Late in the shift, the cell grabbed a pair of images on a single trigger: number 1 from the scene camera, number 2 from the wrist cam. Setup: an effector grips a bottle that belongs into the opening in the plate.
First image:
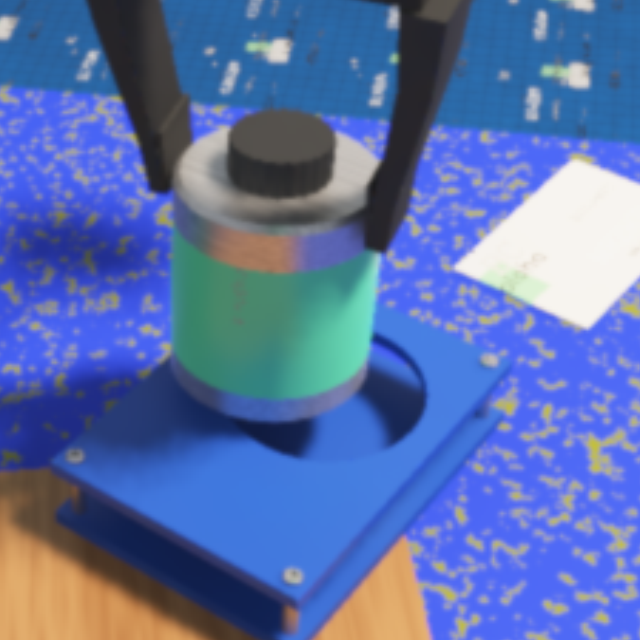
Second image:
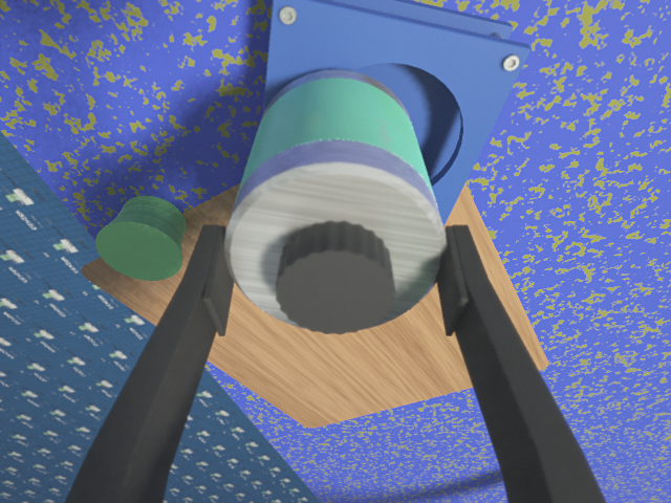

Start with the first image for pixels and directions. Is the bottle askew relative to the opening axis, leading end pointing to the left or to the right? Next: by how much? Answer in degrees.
1 deg left

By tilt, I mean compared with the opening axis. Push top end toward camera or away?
toward

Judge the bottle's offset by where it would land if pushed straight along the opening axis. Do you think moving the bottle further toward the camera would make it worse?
No

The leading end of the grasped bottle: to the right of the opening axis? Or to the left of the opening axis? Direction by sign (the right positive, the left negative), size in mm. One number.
-18

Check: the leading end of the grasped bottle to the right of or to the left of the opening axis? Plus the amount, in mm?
18 mm left

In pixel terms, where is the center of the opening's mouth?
(323,388)

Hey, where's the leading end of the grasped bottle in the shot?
(267,362)

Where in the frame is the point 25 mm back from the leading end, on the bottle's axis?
(271,299)

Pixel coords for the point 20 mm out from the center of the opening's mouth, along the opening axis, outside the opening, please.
(326,341)

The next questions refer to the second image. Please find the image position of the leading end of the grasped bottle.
(335,147)

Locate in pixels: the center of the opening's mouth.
(382,142)

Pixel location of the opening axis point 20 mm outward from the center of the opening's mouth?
(386,170)

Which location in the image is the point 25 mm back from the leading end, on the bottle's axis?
(335,179)

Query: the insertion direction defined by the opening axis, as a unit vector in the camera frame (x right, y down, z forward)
[0.00, -0.70, 0.71]

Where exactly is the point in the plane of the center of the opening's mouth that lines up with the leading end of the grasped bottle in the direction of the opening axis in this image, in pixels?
(335,142)

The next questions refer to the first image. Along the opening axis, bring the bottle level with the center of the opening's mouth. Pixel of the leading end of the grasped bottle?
(267,371)
